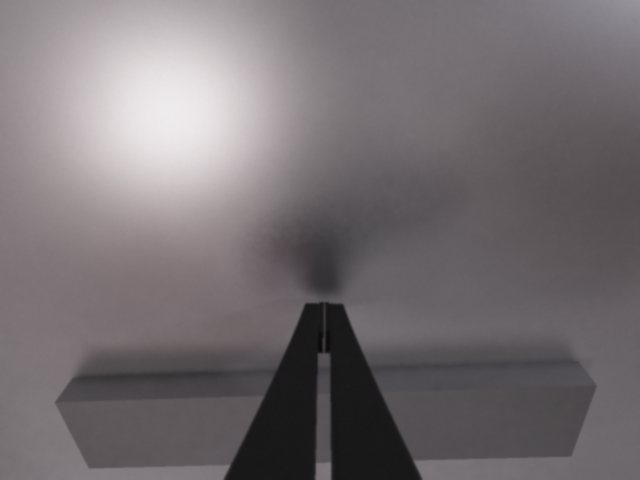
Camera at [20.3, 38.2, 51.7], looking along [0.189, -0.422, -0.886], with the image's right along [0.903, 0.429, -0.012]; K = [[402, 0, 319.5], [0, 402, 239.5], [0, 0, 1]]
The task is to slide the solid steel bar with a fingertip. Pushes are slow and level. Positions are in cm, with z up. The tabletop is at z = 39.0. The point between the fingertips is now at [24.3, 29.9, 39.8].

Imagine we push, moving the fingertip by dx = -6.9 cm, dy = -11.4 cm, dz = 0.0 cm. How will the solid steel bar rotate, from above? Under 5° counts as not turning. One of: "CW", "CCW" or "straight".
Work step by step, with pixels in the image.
The push goes from [324, 312] to [79, 440].
In the image, it goes mostly left.
The center of mass is at [322, 417].
The push's line passes above the center of mass.
Pushing left, above the center of mass, turns it counterclockwise.
Answer: CCW

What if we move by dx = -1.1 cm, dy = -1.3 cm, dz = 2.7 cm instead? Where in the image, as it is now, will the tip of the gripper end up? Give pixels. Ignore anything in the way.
[274, 382]
